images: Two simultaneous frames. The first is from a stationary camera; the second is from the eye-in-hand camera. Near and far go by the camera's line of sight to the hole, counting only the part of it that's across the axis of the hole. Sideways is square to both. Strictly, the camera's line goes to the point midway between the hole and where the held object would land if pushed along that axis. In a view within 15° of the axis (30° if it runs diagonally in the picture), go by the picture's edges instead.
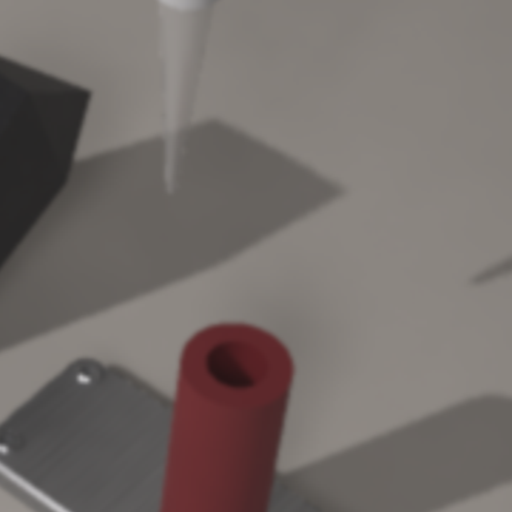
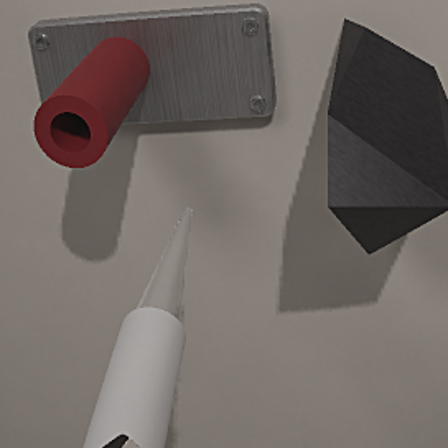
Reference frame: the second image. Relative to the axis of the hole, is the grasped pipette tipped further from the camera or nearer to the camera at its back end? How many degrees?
1 degree nearer
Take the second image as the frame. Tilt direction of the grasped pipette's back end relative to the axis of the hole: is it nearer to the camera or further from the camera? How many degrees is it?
1 degree nearer
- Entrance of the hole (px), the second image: (70, 132)
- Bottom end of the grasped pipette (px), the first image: (171, 190)
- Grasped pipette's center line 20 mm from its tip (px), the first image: (177, 114)
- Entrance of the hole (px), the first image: (236, 364)
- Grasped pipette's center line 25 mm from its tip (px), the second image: (173, 263)
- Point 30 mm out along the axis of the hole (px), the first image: (254, 253)
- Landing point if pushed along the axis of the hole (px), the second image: (194, 190)
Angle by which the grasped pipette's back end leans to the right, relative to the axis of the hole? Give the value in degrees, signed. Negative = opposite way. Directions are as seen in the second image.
1
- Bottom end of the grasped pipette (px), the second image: (188, 209)
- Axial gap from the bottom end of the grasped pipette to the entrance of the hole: 10.7 mm
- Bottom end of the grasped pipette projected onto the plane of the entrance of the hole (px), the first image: (166, 228)
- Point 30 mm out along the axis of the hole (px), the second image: (31, 185)
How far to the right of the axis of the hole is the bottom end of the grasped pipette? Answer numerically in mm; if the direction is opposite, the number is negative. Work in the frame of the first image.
-17.0
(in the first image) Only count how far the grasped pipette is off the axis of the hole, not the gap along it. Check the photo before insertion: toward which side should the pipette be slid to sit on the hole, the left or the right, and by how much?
The right, 17.0 mm
